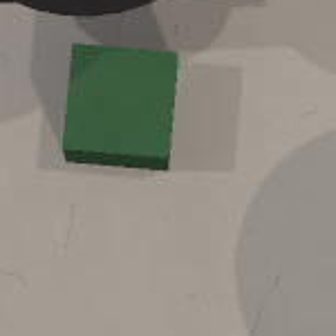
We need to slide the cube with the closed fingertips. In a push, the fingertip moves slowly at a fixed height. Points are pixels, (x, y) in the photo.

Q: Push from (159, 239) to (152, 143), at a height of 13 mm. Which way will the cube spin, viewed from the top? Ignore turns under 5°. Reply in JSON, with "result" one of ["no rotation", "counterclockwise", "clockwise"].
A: {"result": "counterclockwise"}
